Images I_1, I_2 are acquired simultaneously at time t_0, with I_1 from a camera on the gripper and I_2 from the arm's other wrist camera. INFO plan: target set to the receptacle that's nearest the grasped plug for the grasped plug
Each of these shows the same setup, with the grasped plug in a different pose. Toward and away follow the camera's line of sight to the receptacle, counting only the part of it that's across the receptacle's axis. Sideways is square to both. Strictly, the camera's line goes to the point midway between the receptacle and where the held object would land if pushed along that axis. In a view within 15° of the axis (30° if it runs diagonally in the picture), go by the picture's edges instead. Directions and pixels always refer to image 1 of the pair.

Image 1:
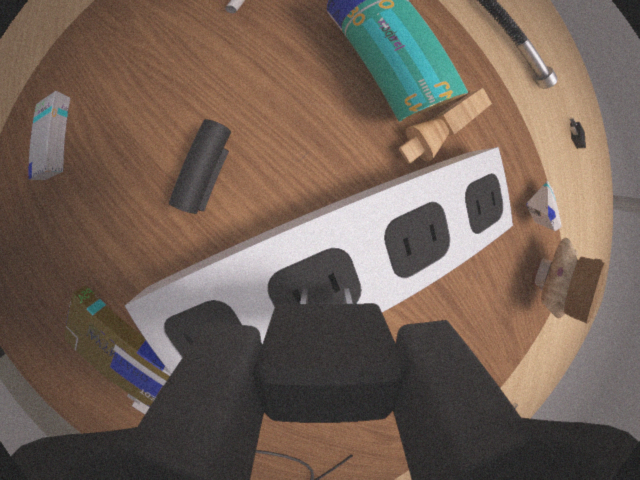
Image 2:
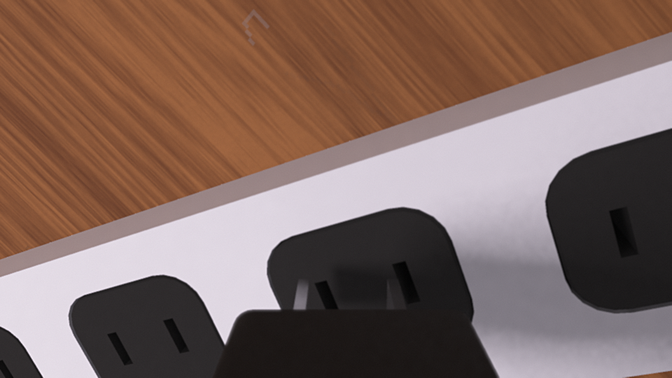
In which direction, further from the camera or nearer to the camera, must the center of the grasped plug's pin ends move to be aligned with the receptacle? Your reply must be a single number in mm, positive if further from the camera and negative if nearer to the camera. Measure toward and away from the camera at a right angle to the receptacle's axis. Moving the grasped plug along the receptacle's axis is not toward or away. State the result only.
-1.7
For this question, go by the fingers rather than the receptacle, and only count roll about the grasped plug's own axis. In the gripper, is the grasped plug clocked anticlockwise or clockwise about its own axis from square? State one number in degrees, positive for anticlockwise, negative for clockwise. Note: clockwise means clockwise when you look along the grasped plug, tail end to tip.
0
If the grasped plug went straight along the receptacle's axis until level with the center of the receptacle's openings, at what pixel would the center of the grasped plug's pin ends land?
(323, 292)
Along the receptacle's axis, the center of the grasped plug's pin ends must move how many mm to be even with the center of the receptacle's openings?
3.4 mm

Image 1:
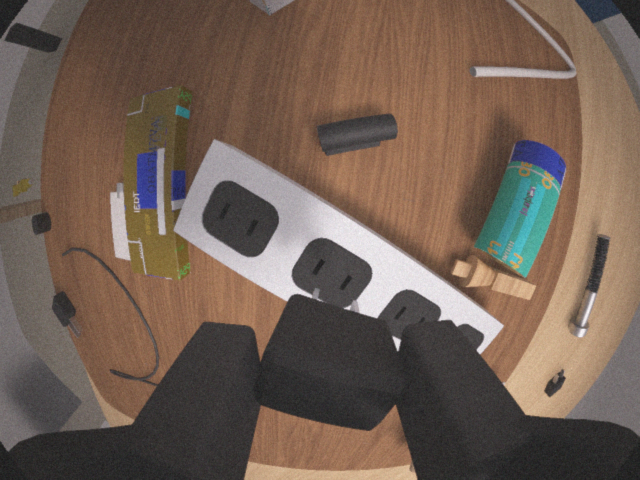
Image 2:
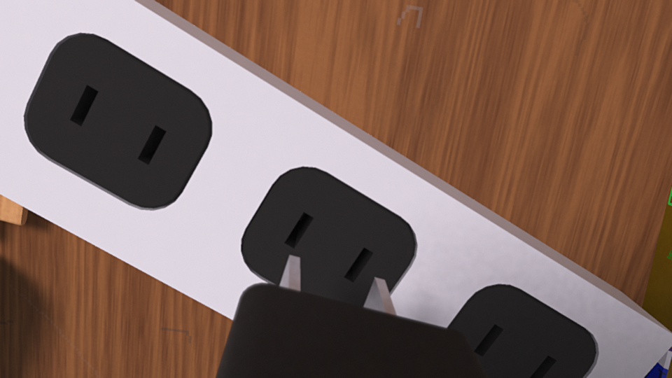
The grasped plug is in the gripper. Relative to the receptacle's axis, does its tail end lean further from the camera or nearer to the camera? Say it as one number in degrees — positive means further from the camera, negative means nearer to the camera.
-4
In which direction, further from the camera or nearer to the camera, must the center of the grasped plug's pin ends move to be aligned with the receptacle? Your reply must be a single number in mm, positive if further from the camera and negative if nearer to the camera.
-1.5
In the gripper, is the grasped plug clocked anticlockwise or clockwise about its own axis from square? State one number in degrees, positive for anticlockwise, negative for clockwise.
-18
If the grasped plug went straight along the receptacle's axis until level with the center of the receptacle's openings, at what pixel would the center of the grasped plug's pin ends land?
(330, 279)
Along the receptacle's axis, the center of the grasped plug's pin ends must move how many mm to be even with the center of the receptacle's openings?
18.7 mm

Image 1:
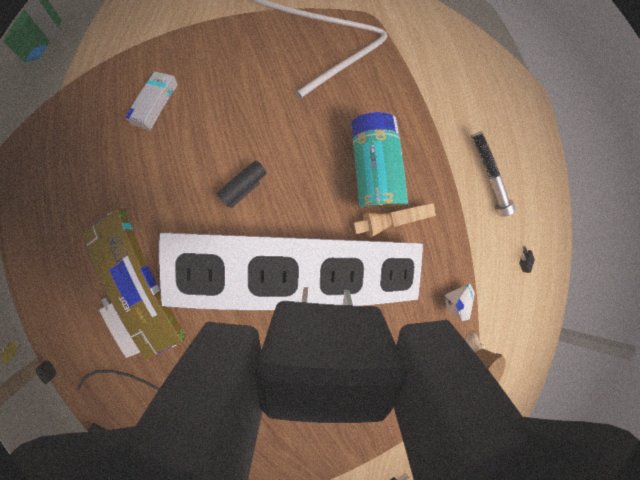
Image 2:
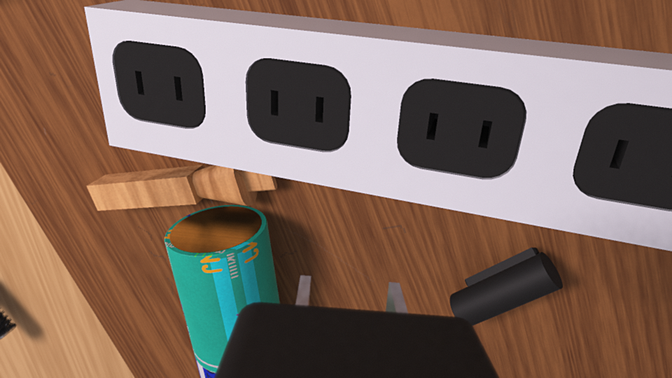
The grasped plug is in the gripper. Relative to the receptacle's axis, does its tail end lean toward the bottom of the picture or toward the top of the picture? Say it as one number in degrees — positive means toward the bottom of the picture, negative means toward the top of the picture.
13
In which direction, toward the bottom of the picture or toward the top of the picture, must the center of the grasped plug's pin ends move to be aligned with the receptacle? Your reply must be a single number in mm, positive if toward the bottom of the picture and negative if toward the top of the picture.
4.8
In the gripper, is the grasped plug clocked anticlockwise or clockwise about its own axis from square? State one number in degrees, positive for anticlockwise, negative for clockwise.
-5
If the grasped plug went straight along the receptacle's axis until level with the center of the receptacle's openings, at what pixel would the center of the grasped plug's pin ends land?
(290, 267)
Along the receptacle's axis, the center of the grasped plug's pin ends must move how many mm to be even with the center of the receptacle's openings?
62.5 mm

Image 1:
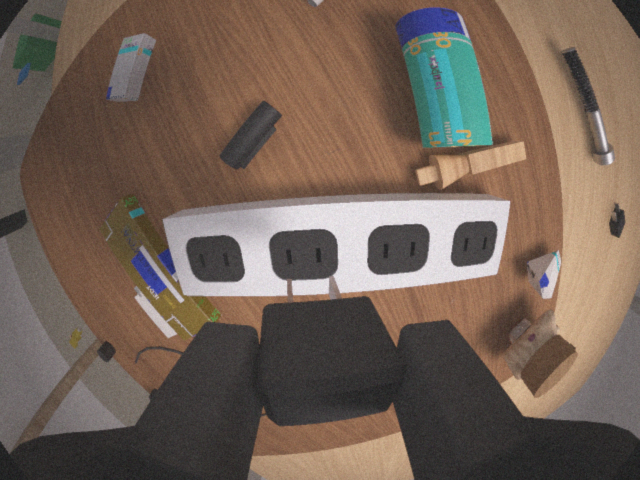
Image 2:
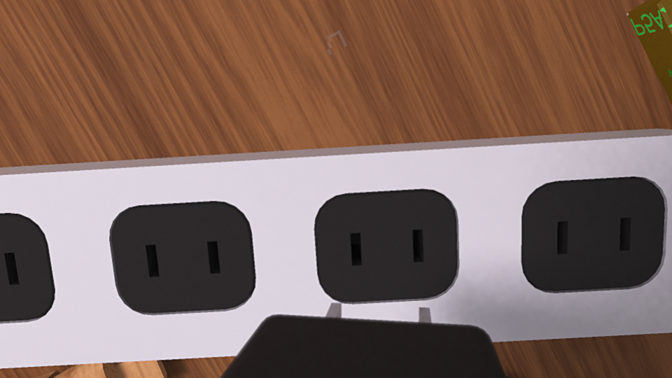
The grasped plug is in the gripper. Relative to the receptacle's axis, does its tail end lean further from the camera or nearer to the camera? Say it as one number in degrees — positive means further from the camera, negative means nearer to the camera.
2
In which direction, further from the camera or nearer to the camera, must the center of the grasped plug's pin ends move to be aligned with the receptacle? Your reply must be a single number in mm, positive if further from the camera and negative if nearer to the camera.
3.5
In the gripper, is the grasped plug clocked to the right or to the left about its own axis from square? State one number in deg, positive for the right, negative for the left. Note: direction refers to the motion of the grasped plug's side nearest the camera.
0
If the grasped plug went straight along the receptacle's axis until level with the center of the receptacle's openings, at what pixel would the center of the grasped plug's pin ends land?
(312, 249)
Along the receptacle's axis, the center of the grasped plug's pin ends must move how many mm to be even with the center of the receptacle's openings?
29.8 mm
